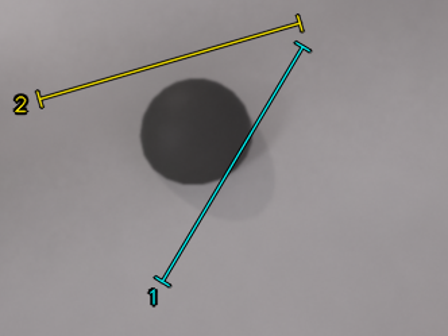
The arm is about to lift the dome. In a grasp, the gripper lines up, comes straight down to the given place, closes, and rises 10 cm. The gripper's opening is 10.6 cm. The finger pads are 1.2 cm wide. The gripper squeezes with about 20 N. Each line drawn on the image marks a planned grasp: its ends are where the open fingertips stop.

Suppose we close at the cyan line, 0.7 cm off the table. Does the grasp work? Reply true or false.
false
